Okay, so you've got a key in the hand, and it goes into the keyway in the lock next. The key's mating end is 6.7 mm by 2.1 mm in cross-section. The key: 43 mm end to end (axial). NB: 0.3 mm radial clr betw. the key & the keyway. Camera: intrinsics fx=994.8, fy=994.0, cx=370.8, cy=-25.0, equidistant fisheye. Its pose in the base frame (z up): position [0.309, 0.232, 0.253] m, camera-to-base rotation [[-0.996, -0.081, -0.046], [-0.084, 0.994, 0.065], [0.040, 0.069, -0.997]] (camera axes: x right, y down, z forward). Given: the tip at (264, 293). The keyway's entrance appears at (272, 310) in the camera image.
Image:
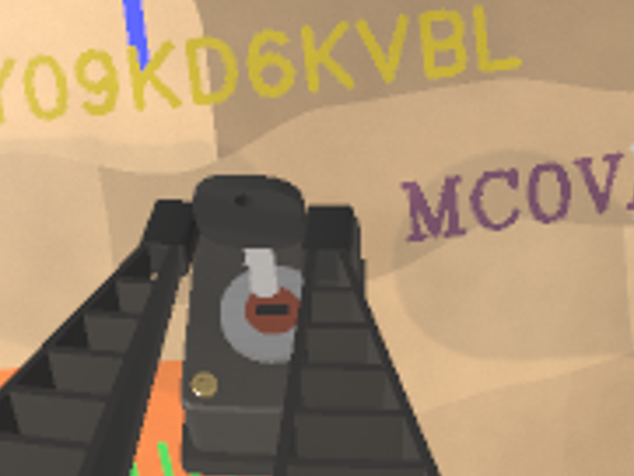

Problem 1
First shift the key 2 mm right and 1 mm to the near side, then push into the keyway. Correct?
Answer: Not yet. Swing the key's rear end 3 deg right, pivoting on its tip. Roll it 2 deg counterclockwise, as seen from its rear end. Then make that move, and slide it straight in.
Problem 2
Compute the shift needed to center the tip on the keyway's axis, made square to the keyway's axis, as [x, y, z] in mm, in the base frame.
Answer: [-1.7, 0.5, 0.7]
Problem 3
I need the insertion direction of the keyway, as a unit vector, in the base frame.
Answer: [-0.04, 0.78, -0.62]
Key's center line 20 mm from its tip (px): (255, 246)
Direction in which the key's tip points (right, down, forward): [0.01, 0.74, 0.67]
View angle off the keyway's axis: 28 deg
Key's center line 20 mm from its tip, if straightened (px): (260, 246)
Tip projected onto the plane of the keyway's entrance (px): (265, 306)
